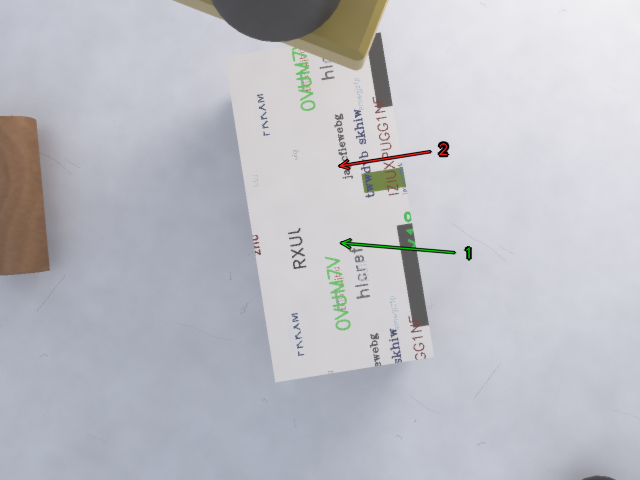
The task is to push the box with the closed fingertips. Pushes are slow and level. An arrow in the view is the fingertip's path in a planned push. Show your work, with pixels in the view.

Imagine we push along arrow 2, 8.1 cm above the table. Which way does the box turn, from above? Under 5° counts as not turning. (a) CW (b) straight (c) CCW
Center of mass: (327, 212)
Path: (430, 151) to (340, 165)
Looking along the push, its line passes 2.4 cm right of the center of mass.
Pushing on the right turns it counterclockwise.
Answer: c
